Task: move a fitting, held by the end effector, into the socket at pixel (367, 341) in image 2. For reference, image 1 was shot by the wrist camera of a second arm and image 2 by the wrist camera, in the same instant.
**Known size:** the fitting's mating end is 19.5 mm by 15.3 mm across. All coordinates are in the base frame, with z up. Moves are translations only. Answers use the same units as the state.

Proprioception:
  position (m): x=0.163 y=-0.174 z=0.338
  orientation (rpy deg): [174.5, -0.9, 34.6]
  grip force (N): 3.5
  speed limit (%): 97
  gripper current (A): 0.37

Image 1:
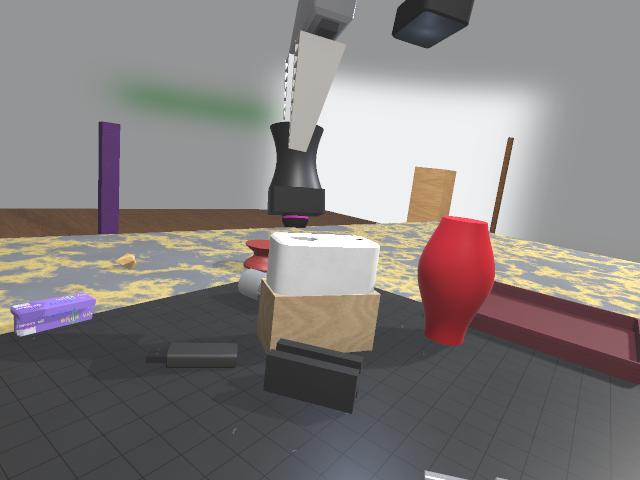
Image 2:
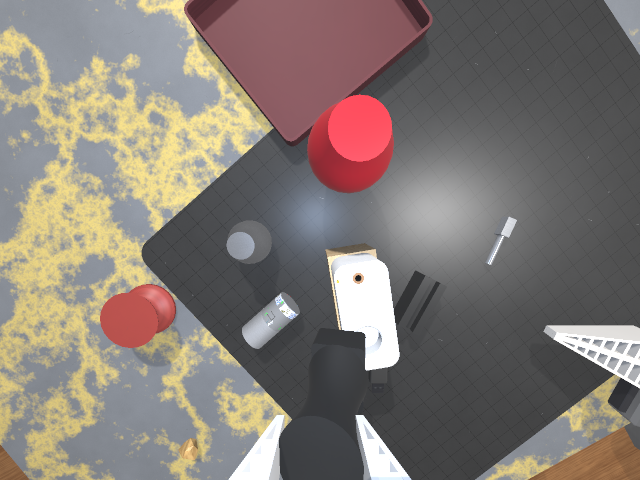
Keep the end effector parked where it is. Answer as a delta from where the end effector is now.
x=0.000 y=0.000 z=0.000
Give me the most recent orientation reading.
[174.5, -0.9, 34.6]
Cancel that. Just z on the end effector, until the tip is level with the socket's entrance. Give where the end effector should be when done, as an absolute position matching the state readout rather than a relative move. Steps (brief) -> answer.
Now at x=0.163 y=-0.174 z=0.338
Move by x=0.000 y=0.000 z=-0.004
x: 0.163 + 0.000 = 0.163
y: -0.174 + 0.000 = -0.174
z: 0.338 - 0.004 = 0.334
Answer: x=0.163 y=-0.174 z=0.334
